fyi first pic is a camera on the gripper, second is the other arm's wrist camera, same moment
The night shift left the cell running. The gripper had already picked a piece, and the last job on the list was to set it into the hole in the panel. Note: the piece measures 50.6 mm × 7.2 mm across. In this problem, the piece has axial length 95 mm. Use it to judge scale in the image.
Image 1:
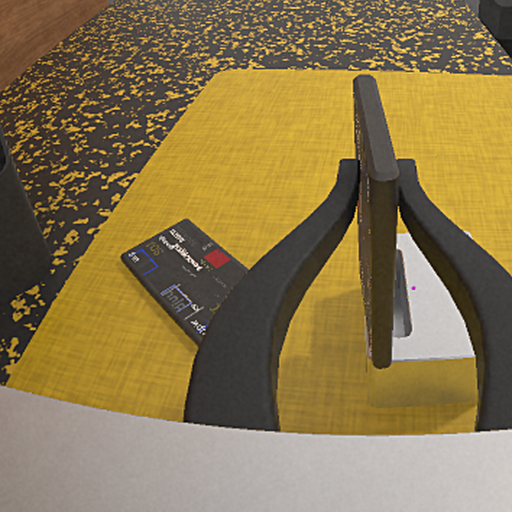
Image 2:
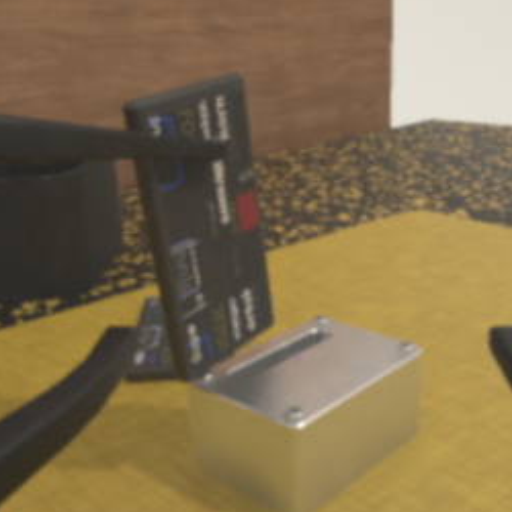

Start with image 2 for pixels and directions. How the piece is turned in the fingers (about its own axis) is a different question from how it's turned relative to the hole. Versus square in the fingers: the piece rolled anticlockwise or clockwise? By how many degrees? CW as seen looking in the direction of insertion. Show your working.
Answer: Across its tip, its midline runs from [183, 382] to [268, 324]
Square in the fingers, that would run from [177, 379] to [274, 326]
So it's rolled about 7° anticlockwise
Answer: anticlockwise, 7°

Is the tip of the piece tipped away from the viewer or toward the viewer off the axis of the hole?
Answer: away

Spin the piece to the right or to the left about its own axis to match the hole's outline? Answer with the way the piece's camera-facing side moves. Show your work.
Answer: Across its tip, its midline runs from [183, 382] to [268, 324]
Matched to the hole, that would run from [179, 380] to [272, 325]
So it's rolled about 4° to the right
Answer: left

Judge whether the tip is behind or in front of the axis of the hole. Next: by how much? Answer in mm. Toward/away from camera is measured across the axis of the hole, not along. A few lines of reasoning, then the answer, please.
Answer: Image 2: tip at [228, 351], hole at [282, 353]
Image 1: tip at [374, 315], hole at [395, 289]
Let g be the gap along the axis, d the offset away from image 2's camera, and s the offset to the right in image 2
s ≈ -20.1 mm
In image 2 it looks 1.2 mm out along the axis: 0.91 g + 0.42 d + 0.02 s = 1.2
In image 1 it looks -7.9 mm across the axis (right is positive): -0.78 d + 0.62 s = -7.9
Solving: g = 4.5 mm, d = -5.8 mm
Answer: in front, 5.8 mm

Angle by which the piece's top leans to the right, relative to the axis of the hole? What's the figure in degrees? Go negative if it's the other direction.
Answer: -5

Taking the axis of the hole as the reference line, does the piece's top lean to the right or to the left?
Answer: left

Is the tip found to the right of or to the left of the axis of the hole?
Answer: left

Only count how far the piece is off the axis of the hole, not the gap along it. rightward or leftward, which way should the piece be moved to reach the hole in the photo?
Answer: rightward
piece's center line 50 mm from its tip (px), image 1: [373, 231]
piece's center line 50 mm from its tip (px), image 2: [208, 223]
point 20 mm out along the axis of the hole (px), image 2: [280, 304]
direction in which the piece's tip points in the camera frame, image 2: [0.09, 0.89, 0.44]
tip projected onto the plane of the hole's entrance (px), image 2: [229, 362]
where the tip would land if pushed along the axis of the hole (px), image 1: [374, 322]

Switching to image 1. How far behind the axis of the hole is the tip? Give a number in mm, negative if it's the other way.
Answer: -19.1

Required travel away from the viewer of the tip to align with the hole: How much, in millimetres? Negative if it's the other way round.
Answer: 19.1
